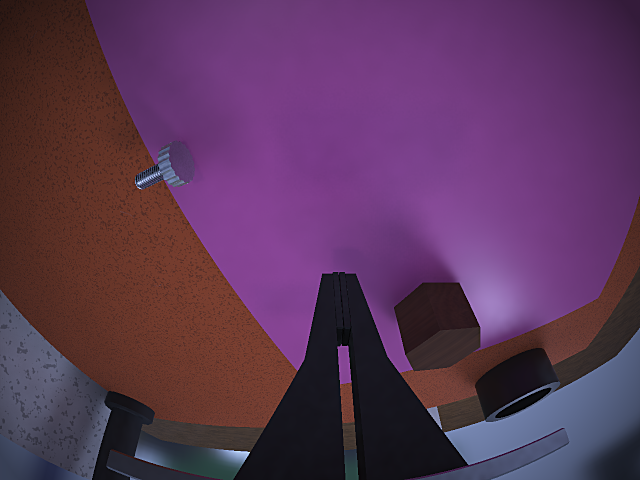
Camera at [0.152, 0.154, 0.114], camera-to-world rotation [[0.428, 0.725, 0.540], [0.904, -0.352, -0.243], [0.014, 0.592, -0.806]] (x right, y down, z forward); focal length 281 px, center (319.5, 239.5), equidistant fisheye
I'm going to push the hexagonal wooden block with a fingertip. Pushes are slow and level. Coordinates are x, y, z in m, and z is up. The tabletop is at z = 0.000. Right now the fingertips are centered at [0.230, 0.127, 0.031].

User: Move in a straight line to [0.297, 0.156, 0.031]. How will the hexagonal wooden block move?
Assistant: It slides along with almost no turn.
